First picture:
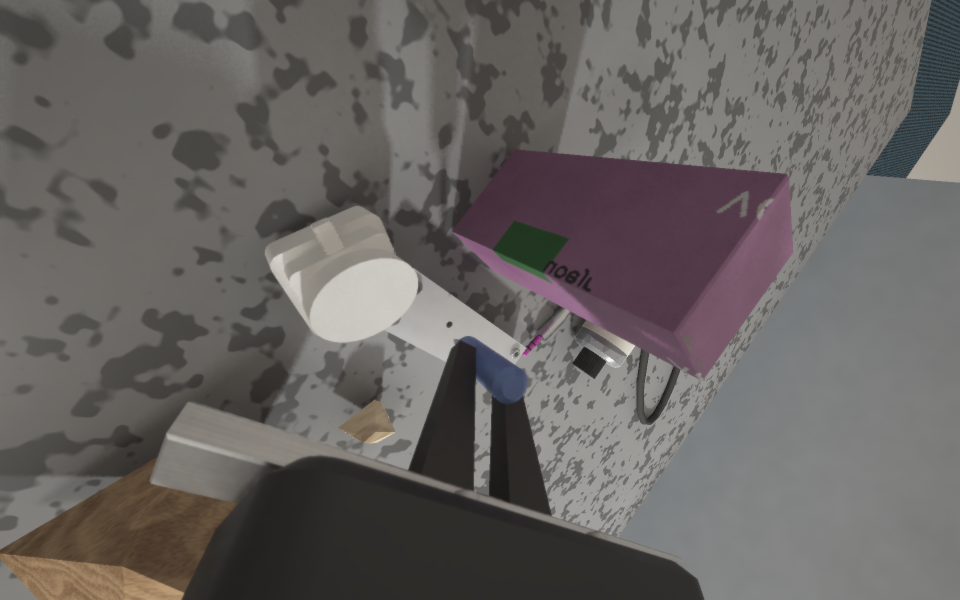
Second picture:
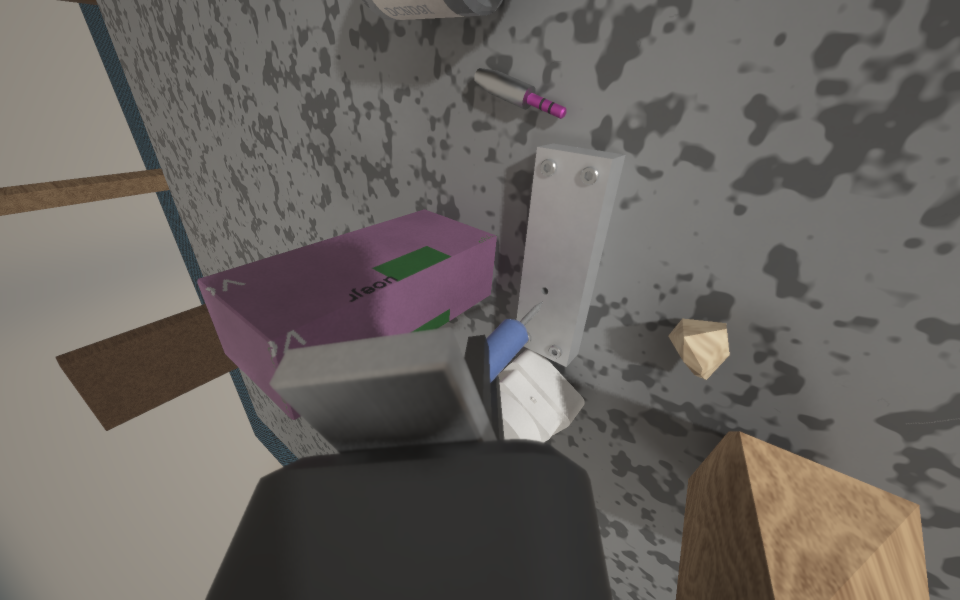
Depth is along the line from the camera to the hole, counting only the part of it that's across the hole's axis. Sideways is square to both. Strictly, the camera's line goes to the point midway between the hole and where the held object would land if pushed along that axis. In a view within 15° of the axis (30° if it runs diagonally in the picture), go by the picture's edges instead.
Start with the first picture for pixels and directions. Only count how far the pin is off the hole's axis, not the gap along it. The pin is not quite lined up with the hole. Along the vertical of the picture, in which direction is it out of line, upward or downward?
Downward
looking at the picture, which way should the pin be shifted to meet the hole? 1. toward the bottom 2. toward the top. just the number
2
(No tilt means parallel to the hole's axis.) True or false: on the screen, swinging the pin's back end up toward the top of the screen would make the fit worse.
True
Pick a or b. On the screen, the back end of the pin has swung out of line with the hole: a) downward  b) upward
b
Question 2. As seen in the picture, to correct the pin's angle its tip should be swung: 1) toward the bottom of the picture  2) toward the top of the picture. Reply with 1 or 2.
2
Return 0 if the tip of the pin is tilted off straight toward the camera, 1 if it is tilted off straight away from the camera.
1
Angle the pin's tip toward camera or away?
toward
